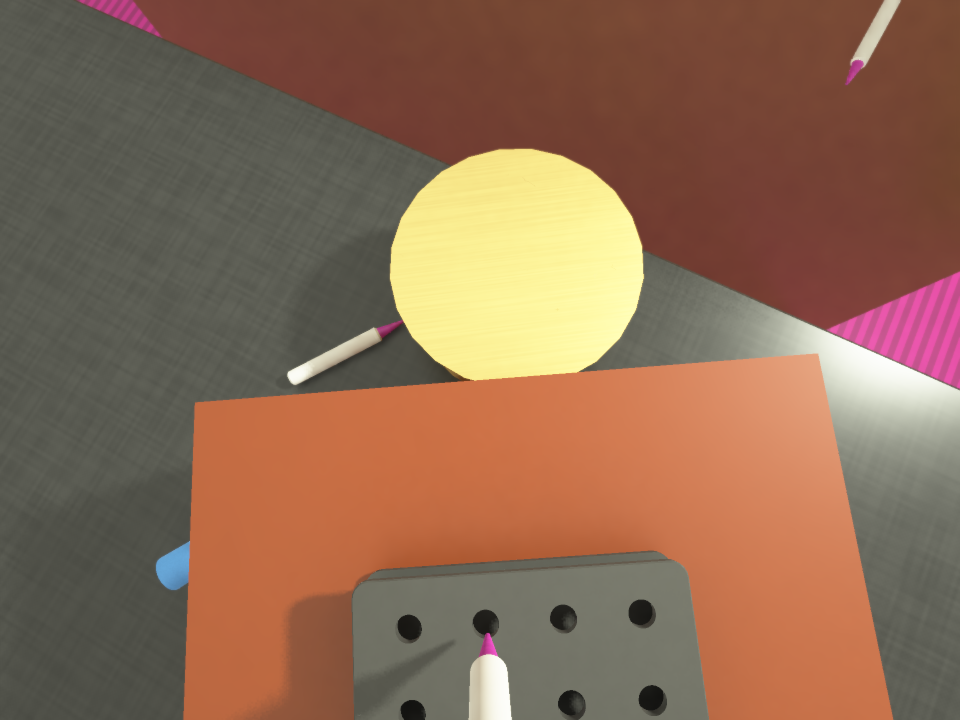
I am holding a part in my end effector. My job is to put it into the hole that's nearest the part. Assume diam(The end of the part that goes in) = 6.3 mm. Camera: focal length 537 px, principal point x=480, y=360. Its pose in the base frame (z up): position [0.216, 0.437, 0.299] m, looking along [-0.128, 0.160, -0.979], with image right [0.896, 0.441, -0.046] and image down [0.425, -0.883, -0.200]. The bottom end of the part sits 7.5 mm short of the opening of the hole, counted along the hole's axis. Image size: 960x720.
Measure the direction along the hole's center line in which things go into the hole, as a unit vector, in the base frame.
[0.00, 0.00, -1.00]
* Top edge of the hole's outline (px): x=485, y=609
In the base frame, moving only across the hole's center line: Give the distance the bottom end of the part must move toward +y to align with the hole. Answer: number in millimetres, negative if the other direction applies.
0.4
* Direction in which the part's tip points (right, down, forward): [0.00, 0.00, 1.00]
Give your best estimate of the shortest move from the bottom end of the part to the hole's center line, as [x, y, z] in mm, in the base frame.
[-1.1, 0.4, 0.0]
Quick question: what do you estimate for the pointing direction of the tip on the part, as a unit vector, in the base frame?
[-0.13, 0.16, -0.98]
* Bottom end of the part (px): x=487, y=635
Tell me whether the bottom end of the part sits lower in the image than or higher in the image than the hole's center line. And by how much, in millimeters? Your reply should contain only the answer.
Lower, 0.8 mm
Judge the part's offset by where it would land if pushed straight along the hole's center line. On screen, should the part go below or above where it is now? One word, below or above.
above
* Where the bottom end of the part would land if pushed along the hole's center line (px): x=488, y=627
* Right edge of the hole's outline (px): x=499, y=624
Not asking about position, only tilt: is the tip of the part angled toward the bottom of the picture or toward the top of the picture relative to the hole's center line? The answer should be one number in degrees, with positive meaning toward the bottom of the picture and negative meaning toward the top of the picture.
-12
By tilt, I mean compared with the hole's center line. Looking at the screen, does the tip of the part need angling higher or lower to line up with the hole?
Lower
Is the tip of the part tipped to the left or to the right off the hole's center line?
Left
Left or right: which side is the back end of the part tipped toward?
Right
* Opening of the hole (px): x=485, y=624
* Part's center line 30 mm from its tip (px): x=489, y=710
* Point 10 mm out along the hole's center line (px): x=484, y=635
